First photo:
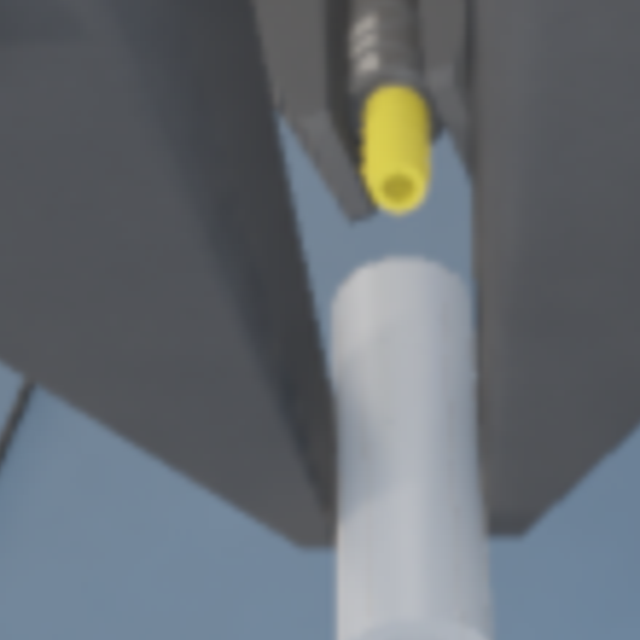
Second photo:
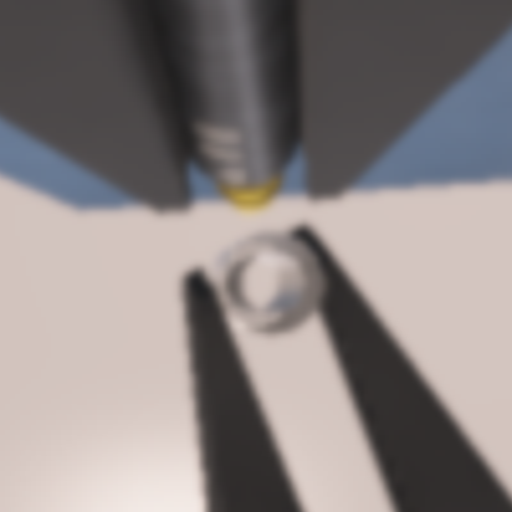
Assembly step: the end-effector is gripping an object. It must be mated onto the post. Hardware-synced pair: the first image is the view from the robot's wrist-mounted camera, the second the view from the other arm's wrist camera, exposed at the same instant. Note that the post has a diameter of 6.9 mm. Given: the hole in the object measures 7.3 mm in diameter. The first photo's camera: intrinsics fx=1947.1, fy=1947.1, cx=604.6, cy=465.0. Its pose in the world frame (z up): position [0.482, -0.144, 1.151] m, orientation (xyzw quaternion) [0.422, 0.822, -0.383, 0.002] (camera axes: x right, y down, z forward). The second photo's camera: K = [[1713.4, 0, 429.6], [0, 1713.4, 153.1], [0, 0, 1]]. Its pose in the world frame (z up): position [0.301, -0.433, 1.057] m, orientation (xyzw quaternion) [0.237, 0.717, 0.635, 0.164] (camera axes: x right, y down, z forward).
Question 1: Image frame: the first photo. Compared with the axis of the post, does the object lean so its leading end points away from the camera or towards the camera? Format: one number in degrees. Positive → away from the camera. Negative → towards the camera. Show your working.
Leading end at (403, 304)
30 mm back along its center line: (413, 572)
If it were straight, that would be at (409, 501)
The difference has a component of 80.2 px away from the camera
At about 10.08 px/mm, that's 80.2 / 10.08 = 8.0 mm
Its rear end leans asin(8.0 / 30) = 15° that way, so its leading end points towards the camera
Final answer: -15
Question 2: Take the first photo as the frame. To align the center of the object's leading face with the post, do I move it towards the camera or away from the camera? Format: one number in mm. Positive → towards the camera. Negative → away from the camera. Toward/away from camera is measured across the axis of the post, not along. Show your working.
The first photo: leading end at (403, 304), post at (398, 188)
The second photo: leading end at (273, 283), post at (250, 187)
Let g be the gap along the axis, d the offset away from the first photo's camera, and s the offset to the right in the first photo
s ≈ 0.1 mm
In the first photo it looks 10.4 mm out along the axis: 0.46 g + 0.89 d = 10.4
In the second photo it looks 11.6 mm out along the axis: 0.3 g - 0.91 d - 0.28 s = 11.6
Solving: g = 28.9 mm, d = -3.3 mm
Final answer: -3.3
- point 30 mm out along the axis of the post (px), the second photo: (262, 262)
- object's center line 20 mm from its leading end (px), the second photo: (261, 283)
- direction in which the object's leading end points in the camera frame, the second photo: [0.17, -0.08, -0.98]
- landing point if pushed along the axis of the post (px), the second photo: (264, 213)
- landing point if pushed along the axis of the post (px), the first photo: (398, 160)
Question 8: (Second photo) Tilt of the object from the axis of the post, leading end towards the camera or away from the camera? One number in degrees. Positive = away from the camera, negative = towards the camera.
-15
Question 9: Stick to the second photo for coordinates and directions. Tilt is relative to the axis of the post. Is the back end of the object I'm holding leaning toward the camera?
No.
